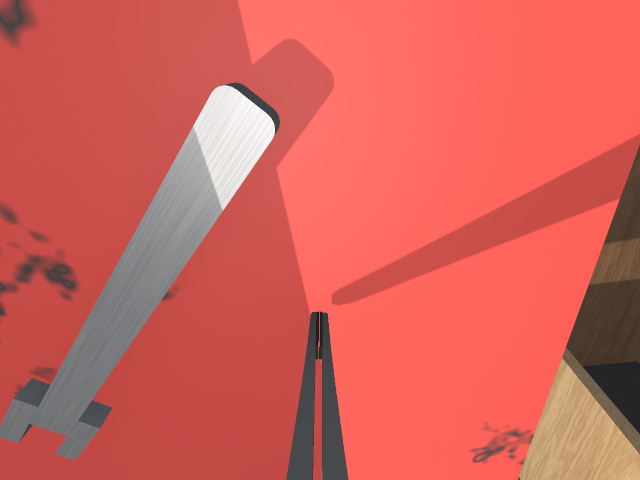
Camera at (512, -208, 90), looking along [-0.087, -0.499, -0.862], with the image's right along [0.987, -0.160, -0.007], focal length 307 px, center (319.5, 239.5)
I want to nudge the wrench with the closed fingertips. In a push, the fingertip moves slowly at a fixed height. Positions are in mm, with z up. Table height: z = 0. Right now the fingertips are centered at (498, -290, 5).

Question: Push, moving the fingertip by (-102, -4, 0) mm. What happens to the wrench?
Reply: It slides along with almost no turn.

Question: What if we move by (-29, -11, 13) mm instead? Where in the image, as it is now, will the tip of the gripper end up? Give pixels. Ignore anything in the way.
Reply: (245, 375)

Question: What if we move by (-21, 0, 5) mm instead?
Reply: (262, 334)
